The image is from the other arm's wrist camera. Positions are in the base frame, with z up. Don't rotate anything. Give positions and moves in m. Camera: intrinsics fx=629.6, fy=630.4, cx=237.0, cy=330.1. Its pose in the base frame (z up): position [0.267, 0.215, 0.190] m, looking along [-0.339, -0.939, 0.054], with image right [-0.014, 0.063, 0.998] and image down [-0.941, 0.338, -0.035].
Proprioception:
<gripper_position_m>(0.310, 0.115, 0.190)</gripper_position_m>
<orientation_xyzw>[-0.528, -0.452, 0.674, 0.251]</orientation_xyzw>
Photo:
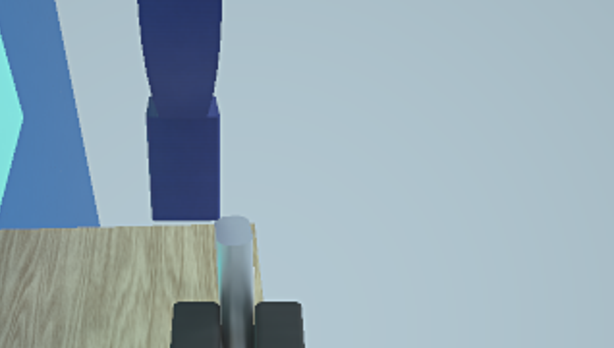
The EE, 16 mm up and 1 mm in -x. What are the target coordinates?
(0.309, 0.115, 0.206)
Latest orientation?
[-0.528, -0.452, 0.674, 0.251]
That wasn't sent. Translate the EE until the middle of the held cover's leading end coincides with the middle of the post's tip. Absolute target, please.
(0.306, 0.118, 0.198)
